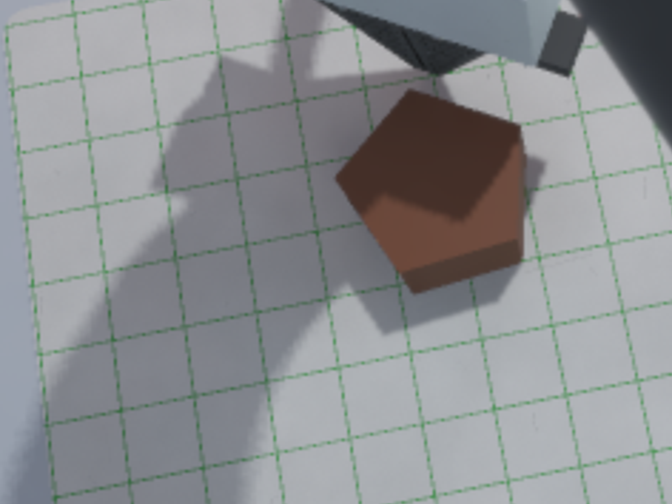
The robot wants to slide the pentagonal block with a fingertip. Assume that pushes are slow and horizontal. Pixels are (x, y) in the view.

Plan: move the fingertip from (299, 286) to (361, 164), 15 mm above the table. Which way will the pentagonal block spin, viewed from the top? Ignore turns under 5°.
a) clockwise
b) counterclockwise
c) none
a

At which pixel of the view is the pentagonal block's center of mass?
(441, 194)

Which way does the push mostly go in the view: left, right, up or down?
up
